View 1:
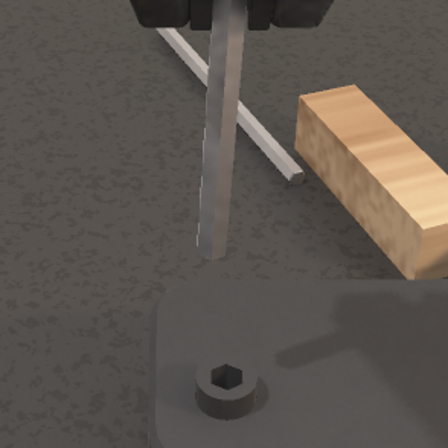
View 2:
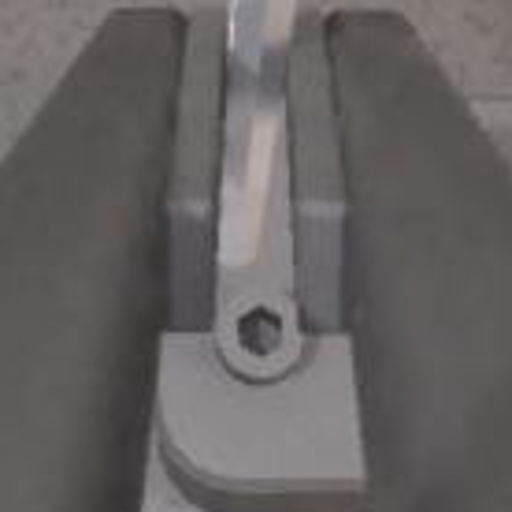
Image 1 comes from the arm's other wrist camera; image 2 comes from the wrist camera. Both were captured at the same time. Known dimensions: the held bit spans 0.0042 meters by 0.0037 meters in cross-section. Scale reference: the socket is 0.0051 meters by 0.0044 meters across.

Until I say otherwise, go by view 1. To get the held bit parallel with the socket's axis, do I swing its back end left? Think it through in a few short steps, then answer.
Tip at (211, 251)
30 mm back along its center line: (226, 44)
If it were straight, that would be at (218, 46)
The difference has a component of 8.3 px right
At about 8.81 px/mm, that's 8.3 / 8.81 = 0.9 mm
Its back end leans asin(0.9 / 30) = 2° that way, so its tip points left
Answer: yes
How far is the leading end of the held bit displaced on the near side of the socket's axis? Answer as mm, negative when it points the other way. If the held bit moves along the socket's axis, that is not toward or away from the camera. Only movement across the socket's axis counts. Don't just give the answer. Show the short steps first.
View 1: tip at (211, 251), socket at (226, 376)
View 2: tip at (234, 246), socket at (260, 331)
Let g be the gap along the axis, d the offset away from view 1's camera, and s the offset to the right in view 1
s ≈ -2.8 mm
In view 1 it looks 15.8 mm out along the axis: 0.69 g + 0.72 d + 0.01 s = 15.8
In view 2 it looks 6.7 mm out along the axis: 0.24 g + 0.97 d + 0.04 s = 6.7
Solving: g = 21.0 mm, d = 1.8 mm
Answer: -1.8
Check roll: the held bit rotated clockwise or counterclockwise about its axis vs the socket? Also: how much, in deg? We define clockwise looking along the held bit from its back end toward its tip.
clockwise, 1°
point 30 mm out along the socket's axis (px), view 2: (268, 238)
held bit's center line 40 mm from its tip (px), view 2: (258, 48)
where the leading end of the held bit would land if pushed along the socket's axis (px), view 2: (233, 310)
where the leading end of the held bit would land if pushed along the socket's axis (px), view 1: (207, 366)
